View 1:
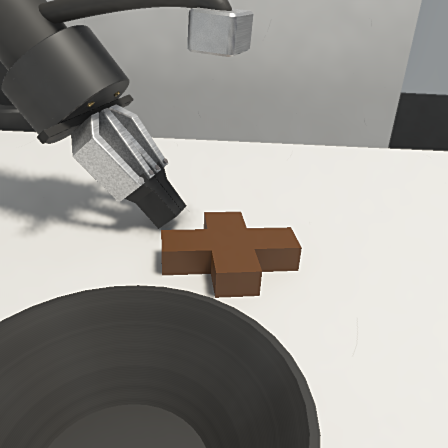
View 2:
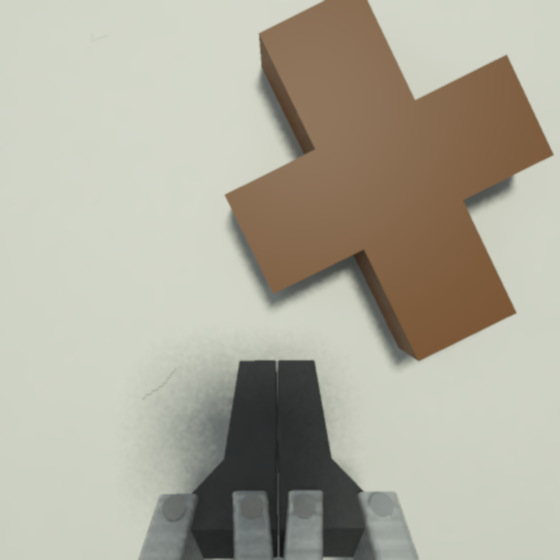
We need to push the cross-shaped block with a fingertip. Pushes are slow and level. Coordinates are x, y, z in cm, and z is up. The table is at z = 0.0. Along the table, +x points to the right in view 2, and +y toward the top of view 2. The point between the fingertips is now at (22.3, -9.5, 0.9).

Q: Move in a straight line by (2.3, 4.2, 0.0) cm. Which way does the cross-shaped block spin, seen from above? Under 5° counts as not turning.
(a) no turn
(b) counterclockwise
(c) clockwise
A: a

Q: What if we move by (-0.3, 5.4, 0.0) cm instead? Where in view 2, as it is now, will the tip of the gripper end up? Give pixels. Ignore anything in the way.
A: (265, 182)

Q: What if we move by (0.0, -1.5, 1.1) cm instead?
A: (278, 452)

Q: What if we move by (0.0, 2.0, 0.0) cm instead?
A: (277, 310)

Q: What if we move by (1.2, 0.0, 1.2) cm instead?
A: (323, 395)

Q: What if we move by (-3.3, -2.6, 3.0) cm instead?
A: (116, 547)
